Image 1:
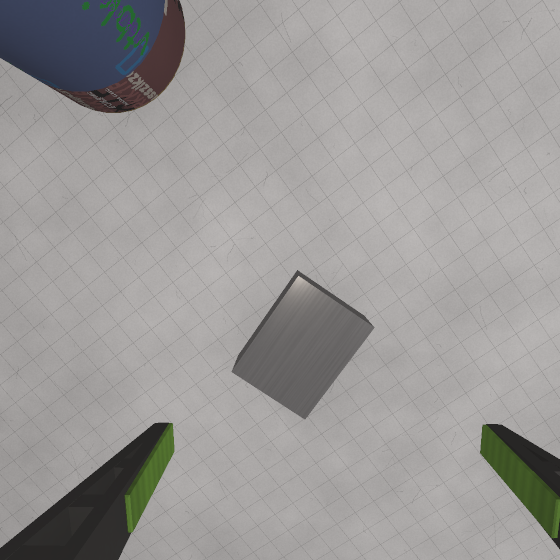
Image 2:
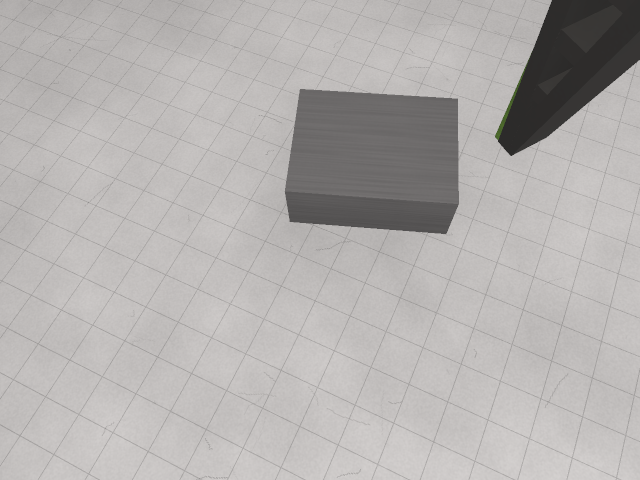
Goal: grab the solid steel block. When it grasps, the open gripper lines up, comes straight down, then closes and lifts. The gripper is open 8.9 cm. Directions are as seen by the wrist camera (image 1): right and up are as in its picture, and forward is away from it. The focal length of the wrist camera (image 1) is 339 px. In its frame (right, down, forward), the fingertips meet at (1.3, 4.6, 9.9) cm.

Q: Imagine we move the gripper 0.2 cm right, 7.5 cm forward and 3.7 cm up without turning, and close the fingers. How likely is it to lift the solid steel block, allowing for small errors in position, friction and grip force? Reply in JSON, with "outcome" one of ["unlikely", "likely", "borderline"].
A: {"outcome": "unlikely"}

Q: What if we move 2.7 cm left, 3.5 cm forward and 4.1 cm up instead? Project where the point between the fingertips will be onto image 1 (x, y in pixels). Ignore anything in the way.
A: (245, 291)

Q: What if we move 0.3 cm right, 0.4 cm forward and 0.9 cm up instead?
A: (332, 400)

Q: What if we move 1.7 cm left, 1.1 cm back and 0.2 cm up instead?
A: (263, 450)

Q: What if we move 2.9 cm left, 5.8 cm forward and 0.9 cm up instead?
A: (246, 360)
